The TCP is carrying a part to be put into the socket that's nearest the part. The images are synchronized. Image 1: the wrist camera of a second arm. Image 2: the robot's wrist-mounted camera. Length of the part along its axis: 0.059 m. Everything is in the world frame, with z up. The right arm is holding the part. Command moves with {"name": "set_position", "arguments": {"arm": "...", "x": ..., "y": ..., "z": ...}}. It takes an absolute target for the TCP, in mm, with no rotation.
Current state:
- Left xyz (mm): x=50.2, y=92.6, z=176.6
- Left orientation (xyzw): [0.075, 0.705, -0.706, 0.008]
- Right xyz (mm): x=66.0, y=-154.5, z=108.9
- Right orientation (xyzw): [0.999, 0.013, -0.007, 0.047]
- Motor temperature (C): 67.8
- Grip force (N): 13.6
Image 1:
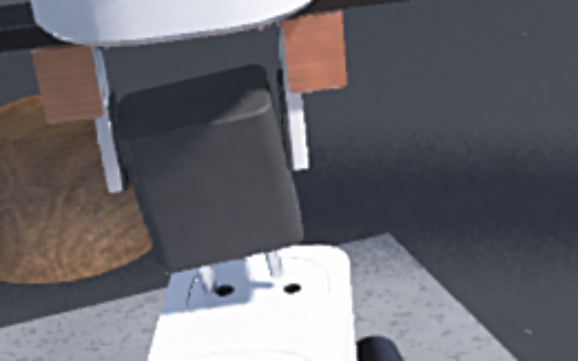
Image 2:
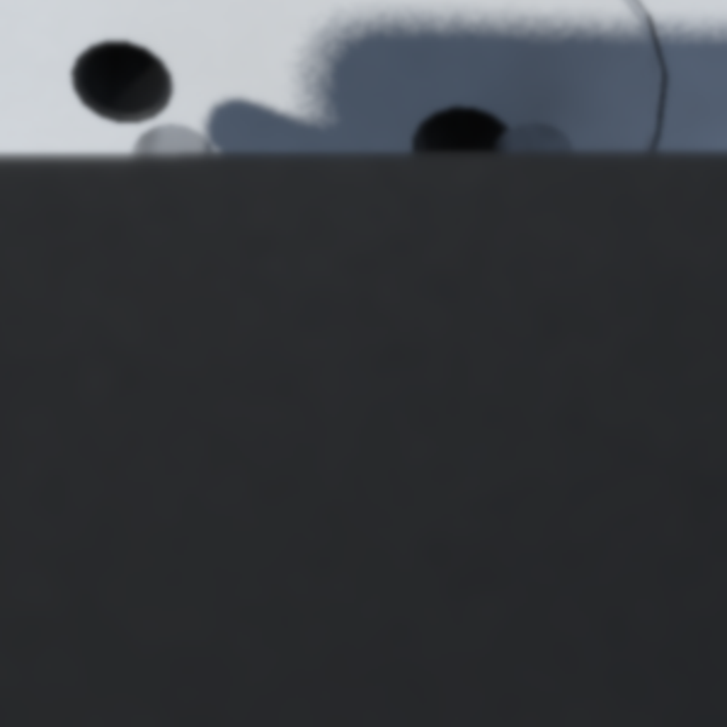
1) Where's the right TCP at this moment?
x=66.0, y=-154.5, z=108.9
